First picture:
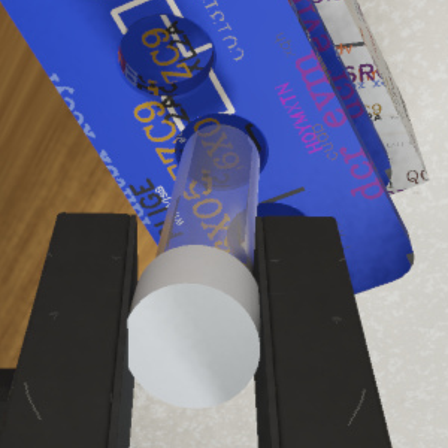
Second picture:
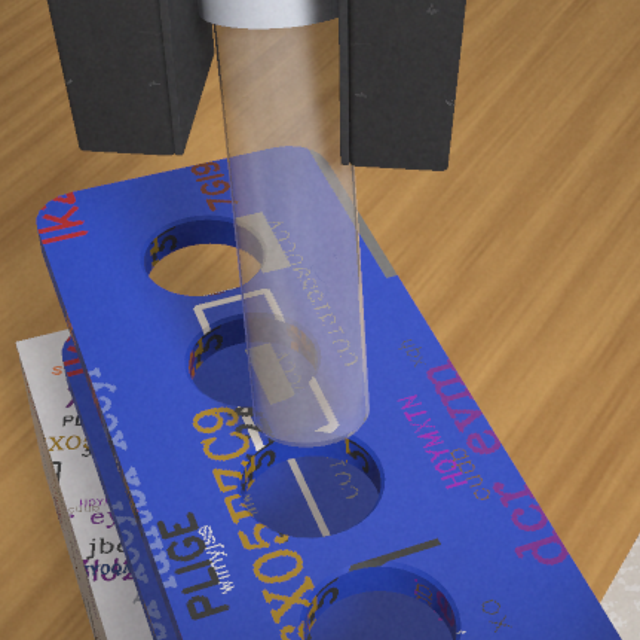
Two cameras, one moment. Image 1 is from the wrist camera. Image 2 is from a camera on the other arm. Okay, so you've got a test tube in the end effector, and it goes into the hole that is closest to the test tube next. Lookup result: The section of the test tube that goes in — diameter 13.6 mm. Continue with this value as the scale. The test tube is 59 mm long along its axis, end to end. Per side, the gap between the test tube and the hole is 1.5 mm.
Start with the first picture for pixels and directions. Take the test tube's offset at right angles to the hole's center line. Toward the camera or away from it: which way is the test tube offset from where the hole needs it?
Toward
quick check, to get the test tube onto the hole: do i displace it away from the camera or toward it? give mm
away from the camera, 4 mm
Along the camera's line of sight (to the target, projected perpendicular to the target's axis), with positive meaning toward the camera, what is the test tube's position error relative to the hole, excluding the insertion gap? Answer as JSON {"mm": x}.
{"mm": 4}
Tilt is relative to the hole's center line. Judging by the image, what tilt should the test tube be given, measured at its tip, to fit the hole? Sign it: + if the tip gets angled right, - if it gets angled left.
-4°
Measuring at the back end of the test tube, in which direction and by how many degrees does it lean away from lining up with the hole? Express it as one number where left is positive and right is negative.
+4°
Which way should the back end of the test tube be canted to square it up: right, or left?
It should be canted right.
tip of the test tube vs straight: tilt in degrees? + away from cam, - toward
+15°
